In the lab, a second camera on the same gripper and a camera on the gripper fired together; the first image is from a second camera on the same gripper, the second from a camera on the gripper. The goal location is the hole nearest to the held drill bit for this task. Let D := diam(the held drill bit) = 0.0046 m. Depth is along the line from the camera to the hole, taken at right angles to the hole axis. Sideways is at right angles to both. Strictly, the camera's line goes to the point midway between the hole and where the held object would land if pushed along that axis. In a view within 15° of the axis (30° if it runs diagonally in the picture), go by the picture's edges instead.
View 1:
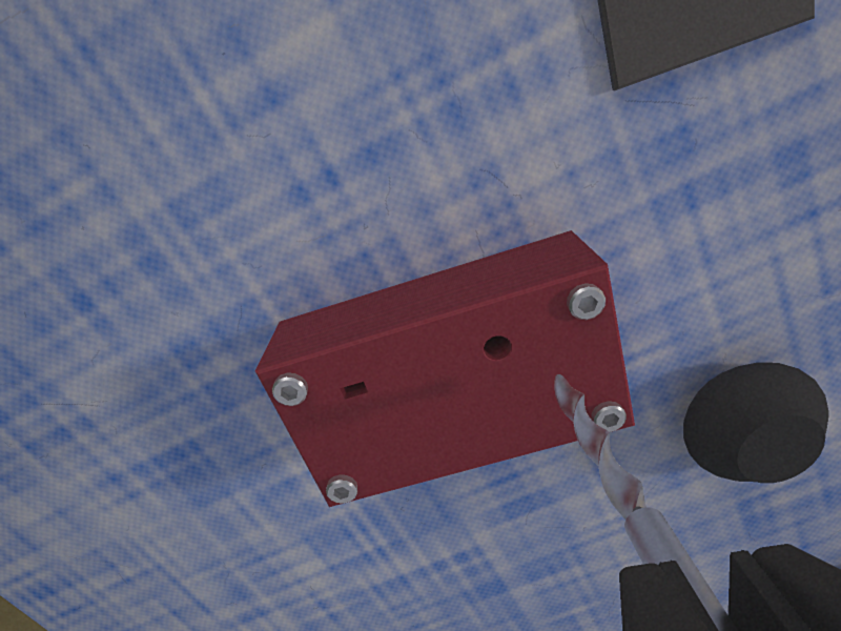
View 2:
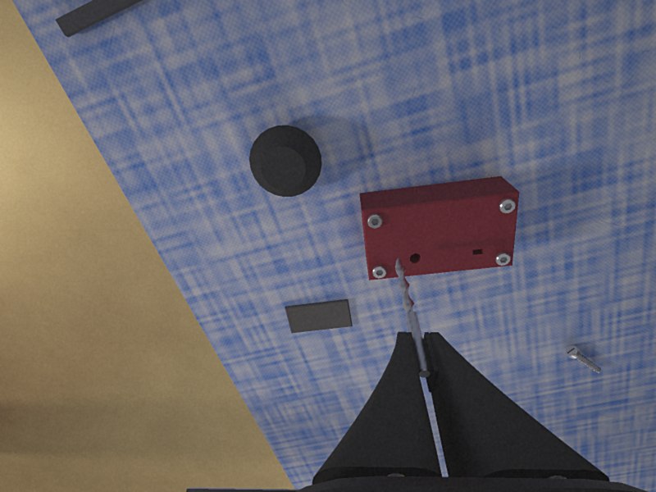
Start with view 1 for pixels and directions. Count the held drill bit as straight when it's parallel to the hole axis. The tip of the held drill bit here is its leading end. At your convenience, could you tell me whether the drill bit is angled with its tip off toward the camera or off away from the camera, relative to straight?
Away
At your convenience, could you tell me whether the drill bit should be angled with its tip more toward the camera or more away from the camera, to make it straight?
Toward
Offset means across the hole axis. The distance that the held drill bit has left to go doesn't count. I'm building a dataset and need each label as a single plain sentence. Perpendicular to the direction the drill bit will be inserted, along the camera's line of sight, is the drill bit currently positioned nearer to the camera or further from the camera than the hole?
It is positioned further from the camera.
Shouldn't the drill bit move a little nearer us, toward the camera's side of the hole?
Yes
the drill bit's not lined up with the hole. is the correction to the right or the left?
to the left
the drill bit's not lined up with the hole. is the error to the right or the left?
to the right
